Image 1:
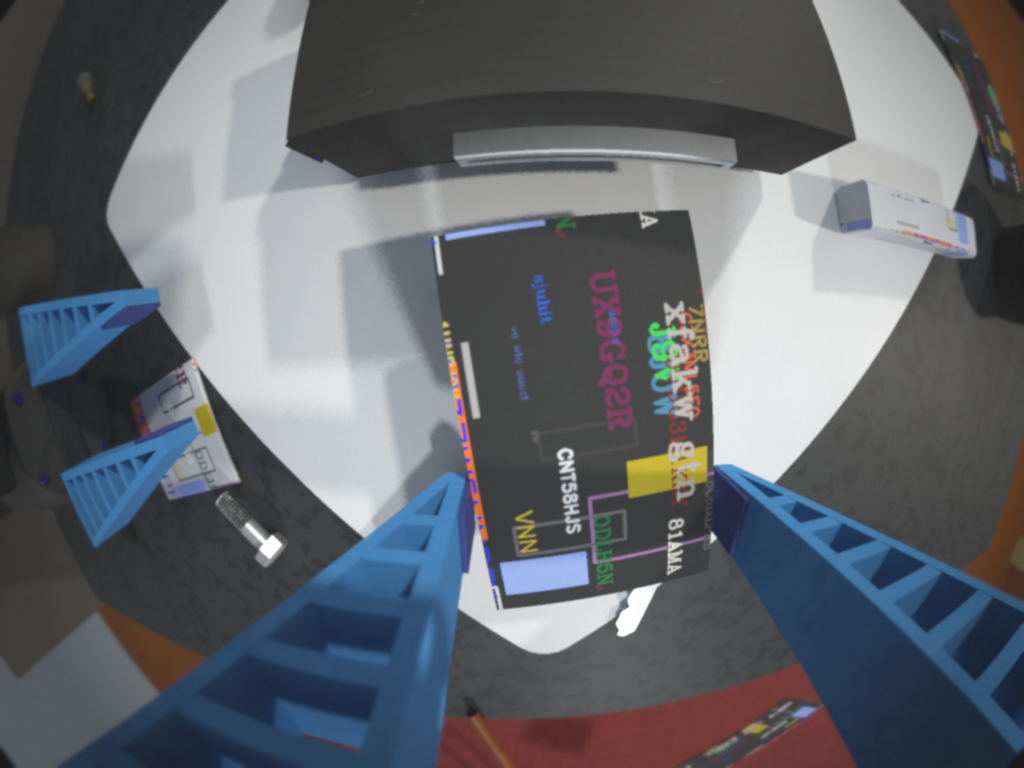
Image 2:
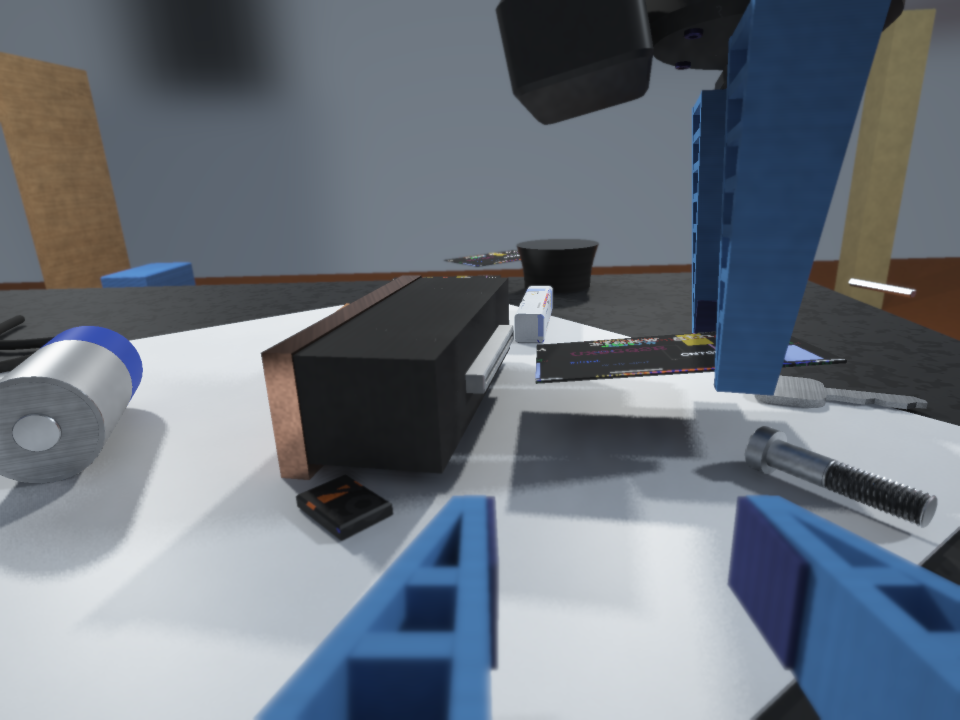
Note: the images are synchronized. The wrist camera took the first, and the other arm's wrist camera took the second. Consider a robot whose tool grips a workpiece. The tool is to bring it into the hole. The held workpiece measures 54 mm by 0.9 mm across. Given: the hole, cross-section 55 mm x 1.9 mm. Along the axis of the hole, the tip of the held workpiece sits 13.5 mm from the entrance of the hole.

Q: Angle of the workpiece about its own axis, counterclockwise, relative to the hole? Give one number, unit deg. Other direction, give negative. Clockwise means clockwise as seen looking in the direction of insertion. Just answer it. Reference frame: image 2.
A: -5
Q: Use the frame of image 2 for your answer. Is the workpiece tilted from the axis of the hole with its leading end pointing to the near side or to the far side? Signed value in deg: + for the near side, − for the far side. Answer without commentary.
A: 5
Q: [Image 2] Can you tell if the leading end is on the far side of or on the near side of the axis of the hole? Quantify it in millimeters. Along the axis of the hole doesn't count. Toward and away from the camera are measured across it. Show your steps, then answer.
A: Image 2: leading end at [536, 361], hole at [501, 355]
Image 1: leading end at [565, 217], hole at [600, 156]
Let g be the gap along the axis, d the offset away from image 2's camera, and s the offset downward in image 2
s ≈ 2.0 mm
In image 2 it looks 11.9 mm out along the axis: 0.98 g + 0.17 d = 11.9
In image 1 it looks -7.7 mm across the axis (right is positive): 0.89 d - 0.45 s = -7.7
Solving: g = 13.5 mm, d = -7.6 mm
Final answer: 7.6 mm to the near side
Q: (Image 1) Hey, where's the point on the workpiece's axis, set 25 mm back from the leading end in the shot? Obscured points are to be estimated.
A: [584, 340]
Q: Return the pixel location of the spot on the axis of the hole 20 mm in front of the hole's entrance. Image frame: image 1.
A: [605, 249]
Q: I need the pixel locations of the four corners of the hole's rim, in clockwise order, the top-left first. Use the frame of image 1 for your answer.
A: [468, 160], [722, 164], [719, 167], [470, 163]
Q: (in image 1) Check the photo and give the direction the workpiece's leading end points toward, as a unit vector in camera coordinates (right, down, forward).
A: [-0.15, -0.98, -0.13]
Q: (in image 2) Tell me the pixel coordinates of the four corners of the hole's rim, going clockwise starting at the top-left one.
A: [512, 332], [512, 336], [486, 384], [485, 378]
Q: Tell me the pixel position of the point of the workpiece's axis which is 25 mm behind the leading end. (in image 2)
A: [611, 356]
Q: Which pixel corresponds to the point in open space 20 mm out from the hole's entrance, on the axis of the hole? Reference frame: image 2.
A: [557, 356]
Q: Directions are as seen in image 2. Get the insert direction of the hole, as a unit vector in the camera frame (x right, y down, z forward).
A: [-0.98, -0.03, 0.21]
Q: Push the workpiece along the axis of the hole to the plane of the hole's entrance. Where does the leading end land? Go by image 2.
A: [497, 360]
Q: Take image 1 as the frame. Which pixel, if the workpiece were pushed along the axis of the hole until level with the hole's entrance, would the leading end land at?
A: [561, 155]
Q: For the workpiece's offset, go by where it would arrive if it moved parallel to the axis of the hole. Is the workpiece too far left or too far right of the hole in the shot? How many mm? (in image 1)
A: Left, 7.8 mm
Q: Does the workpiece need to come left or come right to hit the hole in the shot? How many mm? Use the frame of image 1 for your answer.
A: Right, 7.8 mm
